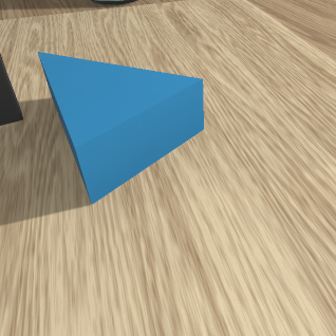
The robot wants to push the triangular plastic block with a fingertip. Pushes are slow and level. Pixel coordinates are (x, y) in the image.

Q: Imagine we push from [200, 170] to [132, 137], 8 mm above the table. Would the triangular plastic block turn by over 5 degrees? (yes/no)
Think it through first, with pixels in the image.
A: In the image, it goes mostly left.
The center of mass is at [109, 112]. Projected to the push's height, it's at [112, 125].
The push's line passes through the center of mass.
Pushing left, through the center of mass, slides it with almost no turn.
Answer: no
